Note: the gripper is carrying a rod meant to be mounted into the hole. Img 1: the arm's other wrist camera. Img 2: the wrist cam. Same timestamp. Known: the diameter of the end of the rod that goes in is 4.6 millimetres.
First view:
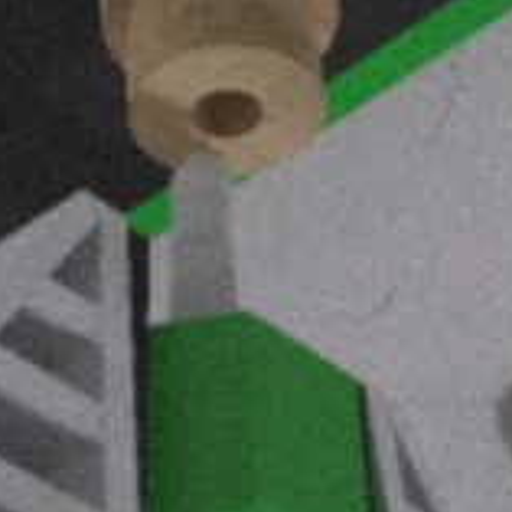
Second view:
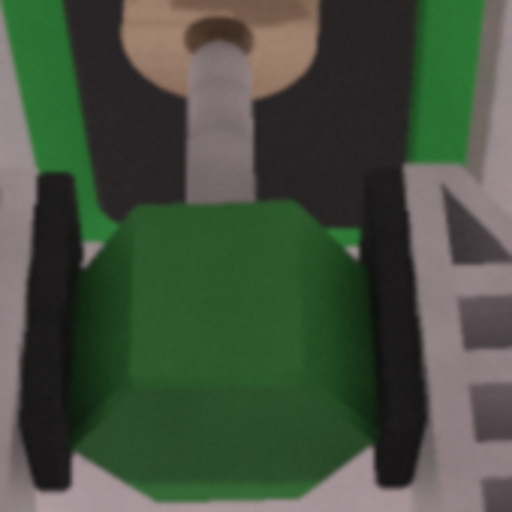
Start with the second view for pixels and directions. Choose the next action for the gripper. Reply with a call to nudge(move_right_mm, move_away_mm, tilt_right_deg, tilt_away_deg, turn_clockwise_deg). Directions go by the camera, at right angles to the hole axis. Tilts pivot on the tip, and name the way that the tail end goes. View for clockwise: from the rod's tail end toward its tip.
nudge(0.0, 2.6, -3, 0, 0)
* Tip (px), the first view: (201, 162)
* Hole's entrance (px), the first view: (227, 114)
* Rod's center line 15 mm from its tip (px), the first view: (204, 332)
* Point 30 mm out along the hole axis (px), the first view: (255, 491)
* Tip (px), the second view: (219, 49)
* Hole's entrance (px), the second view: (219, 40)
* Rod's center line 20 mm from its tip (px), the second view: (221, 277)
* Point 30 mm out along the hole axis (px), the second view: (195, 385)
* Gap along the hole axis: 3.2 mm
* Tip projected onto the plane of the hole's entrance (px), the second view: (221, 17)
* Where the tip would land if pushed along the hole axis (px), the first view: (200, 129)
